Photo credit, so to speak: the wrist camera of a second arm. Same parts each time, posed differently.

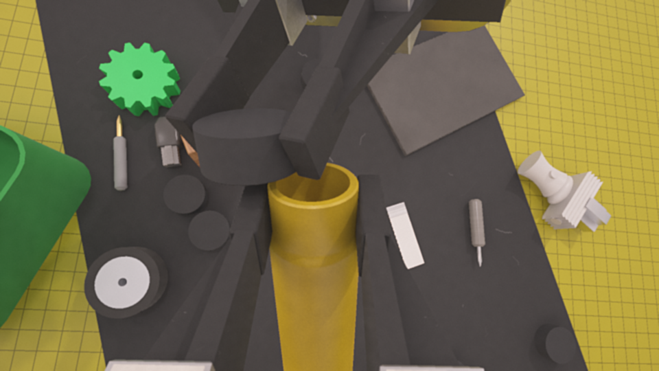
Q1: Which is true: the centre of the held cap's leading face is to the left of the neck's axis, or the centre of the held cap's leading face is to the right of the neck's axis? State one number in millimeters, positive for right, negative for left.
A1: -17.3

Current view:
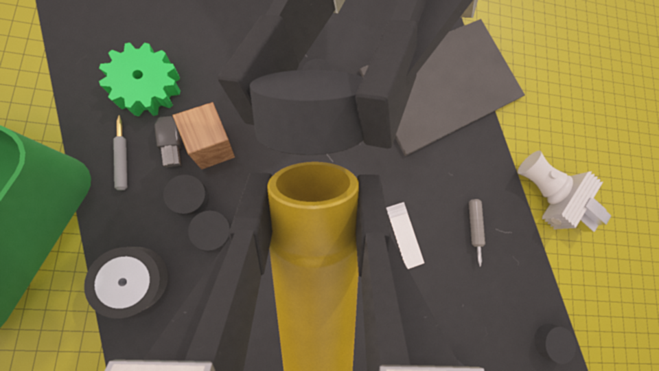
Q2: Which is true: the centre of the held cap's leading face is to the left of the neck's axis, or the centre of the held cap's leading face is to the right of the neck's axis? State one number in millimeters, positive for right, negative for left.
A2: 0.0
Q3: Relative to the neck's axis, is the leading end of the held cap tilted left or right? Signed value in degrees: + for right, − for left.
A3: 0

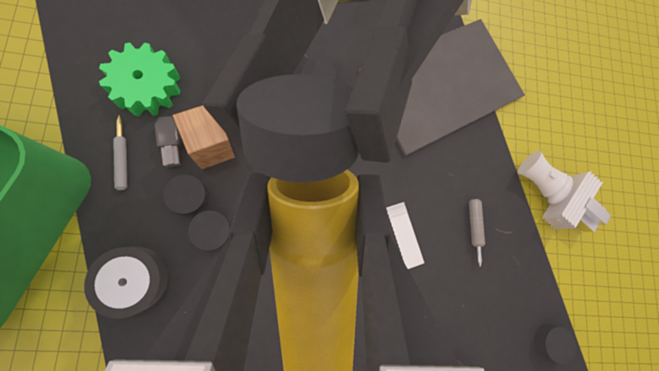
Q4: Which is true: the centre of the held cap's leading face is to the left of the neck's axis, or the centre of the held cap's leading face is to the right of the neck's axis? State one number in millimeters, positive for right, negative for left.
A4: -2.8
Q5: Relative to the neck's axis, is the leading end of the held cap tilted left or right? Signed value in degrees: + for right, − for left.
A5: -2

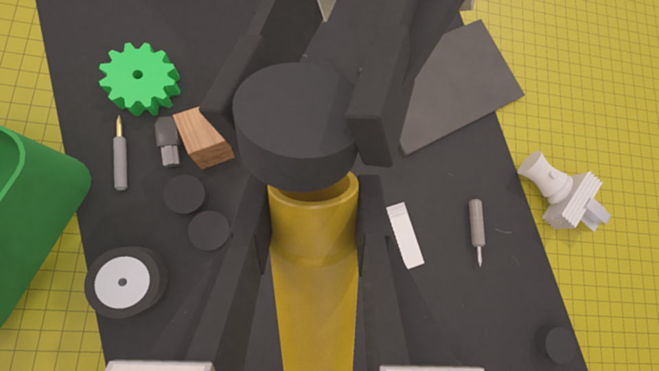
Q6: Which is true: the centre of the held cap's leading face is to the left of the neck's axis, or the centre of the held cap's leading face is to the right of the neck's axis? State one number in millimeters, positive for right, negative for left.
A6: -3.4
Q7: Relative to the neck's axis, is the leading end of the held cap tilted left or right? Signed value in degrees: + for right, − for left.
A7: -5

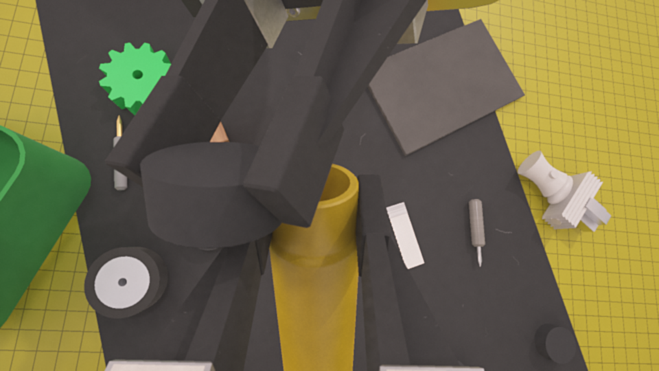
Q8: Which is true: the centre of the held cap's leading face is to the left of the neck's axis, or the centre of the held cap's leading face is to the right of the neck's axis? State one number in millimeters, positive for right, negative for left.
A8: -24.8
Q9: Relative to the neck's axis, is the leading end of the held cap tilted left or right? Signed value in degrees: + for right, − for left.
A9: -6

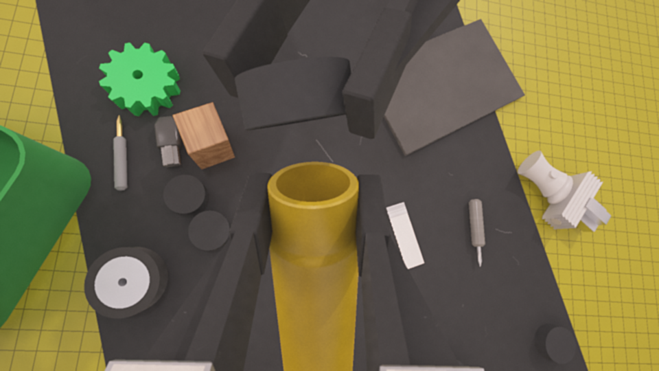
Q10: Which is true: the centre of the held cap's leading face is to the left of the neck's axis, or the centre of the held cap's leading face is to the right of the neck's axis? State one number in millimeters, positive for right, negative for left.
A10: -2.7
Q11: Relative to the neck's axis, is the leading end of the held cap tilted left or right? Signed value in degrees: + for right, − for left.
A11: 8

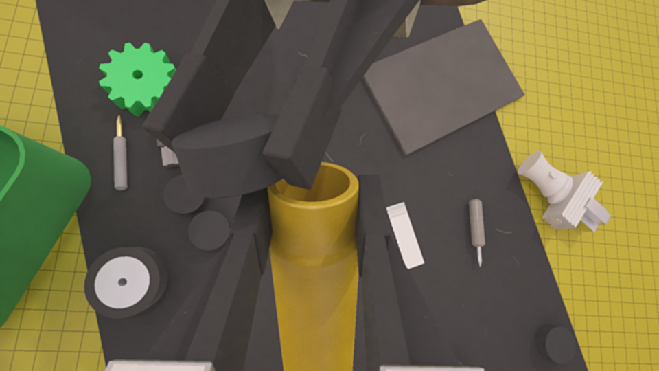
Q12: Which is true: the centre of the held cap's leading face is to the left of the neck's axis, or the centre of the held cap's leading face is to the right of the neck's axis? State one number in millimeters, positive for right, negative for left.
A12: -20.1
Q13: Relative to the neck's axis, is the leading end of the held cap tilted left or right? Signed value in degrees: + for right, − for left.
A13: 7
